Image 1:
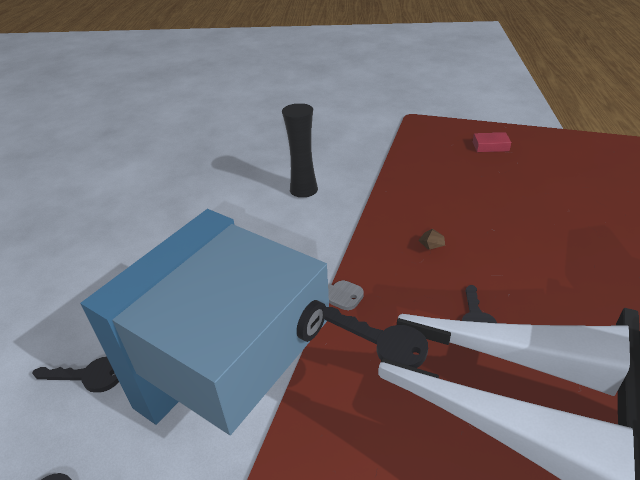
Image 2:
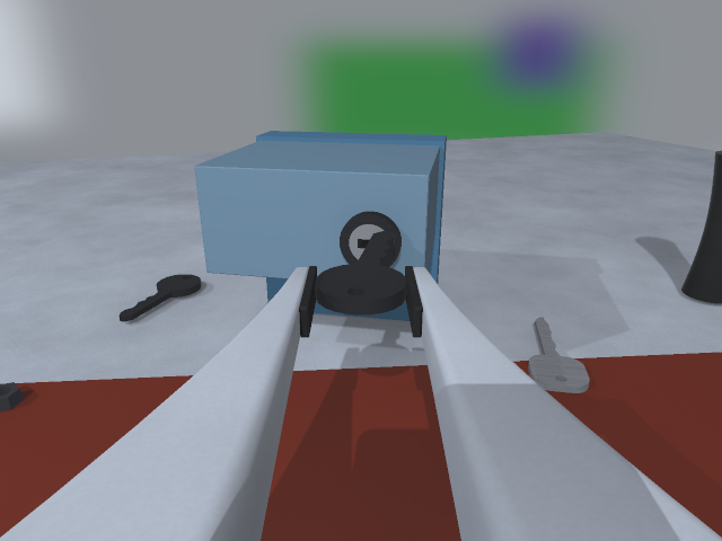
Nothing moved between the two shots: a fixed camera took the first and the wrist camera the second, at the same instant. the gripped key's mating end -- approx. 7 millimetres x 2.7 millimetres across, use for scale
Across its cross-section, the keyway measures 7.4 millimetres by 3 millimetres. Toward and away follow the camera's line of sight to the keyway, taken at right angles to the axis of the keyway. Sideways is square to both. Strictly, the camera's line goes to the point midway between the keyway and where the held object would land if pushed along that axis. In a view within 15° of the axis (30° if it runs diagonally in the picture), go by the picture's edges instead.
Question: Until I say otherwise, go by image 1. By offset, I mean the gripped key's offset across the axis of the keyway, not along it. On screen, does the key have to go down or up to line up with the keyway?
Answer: Down

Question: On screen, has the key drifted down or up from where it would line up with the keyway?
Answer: Up

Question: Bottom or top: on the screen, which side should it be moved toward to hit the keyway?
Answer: bottom
